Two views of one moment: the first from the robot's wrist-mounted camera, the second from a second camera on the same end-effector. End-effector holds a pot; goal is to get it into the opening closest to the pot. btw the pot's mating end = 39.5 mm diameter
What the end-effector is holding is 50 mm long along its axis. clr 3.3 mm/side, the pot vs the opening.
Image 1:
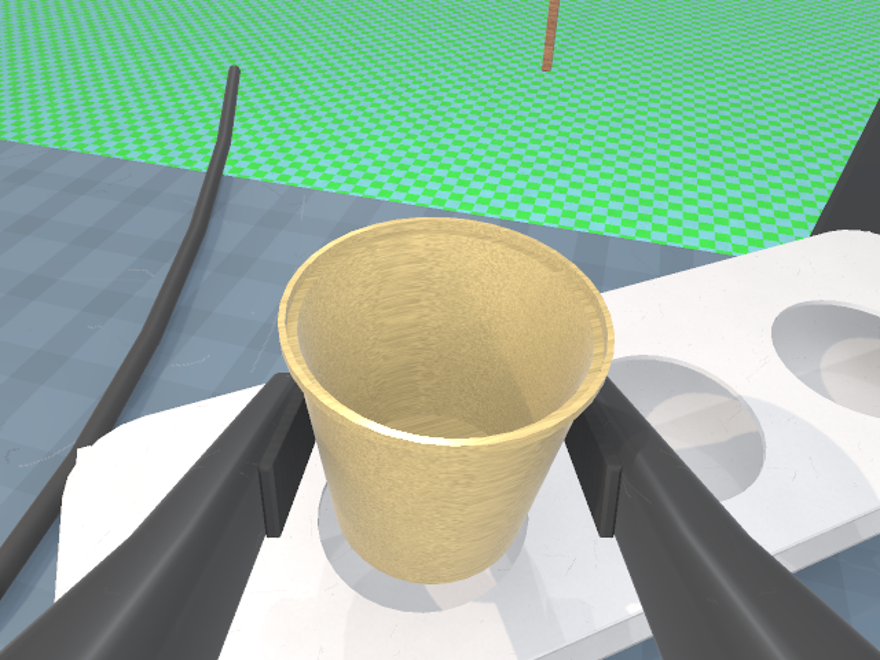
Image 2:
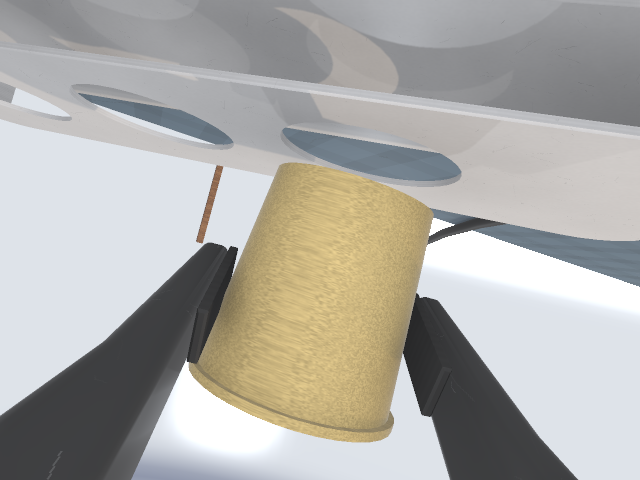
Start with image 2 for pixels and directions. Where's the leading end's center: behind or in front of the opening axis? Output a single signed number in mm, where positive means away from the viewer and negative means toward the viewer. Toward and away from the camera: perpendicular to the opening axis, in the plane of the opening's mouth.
-2.3
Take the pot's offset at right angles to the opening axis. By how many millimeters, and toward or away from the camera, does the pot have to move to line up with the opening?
2.3 mm away from the camera.
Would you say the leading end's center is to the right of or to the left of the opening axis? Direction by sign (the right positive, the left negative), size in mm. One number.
-1.3
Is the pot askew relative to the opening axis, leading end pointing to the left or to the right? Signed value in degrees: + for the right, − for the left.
4
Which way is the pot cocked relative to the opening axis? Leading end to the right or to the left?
right
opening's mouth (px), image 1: (423, 505)
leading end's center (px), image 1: (429, 489)
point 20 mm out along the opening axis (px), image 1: (421, 452)
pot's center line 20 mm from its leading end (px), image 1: (435, 430)
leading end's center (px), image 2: (354, 193)
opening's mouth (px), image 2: (368, 159)
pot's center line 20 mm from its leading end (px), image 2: (329, 271)
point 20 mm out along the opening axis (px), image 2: (349, 235)
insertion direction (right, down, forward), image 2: [0.25, -0.97, 0.06]
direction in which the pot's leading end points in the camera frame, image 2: [0.31, -0.95, 0.06]
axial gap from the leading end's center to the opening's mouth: 9.8 mm
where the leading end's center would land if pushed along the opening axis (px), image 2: (364, 155)
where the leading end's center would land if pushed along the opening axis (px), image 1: (430, 514)
